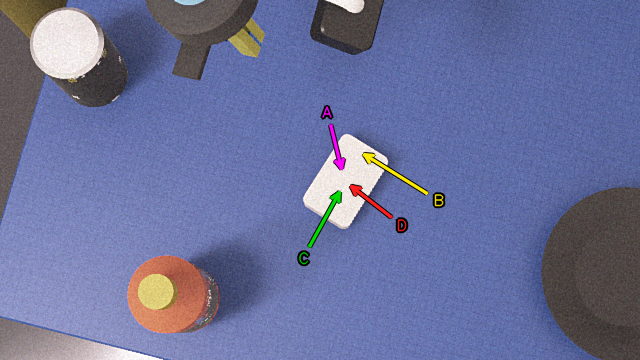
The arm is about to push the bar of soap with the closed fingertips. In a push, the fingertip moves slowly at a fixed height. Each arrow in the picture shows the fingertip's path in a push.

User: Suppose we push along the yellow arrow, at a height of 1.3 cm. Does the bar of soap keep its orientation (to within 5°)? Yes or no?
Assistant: No
